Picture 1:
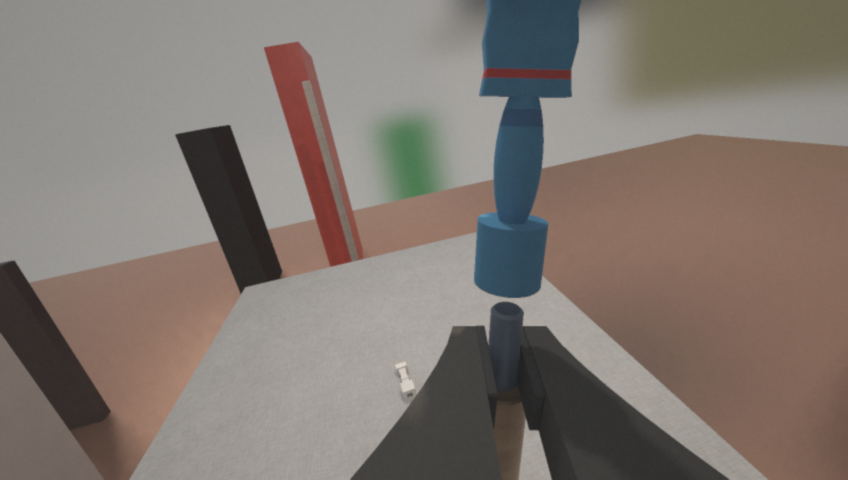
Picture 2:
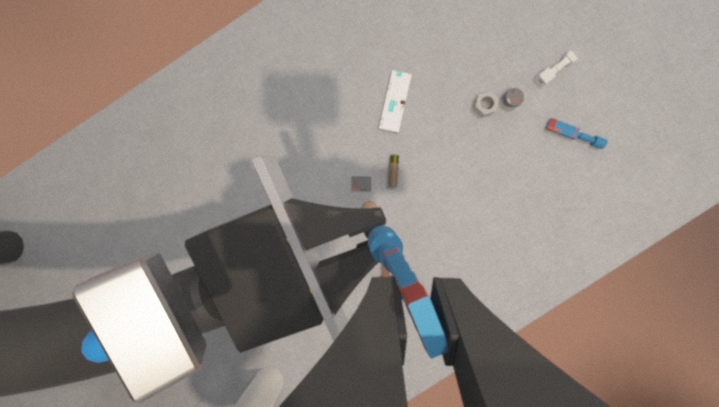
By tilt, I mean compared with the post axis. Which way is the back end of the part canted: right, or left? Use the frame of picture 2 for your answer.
It's canted right.
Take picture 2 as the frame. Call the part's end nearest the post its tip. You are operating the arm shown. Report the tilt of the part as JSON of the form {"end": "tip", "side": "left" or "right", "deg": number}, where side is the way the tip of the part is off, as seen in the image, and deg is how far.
{"end": "tip", "side": "left", "deg": 3}
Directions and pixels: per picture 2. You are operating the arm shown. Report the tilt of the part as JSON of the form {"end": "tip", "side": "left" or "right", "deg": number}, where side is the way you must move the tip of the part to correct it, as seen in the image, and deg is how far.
{"end": "tip", "side": "right", "deg": 3}
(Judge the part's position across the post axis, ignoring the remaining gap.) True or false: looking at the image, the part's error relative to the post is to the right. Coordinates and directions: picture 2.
True
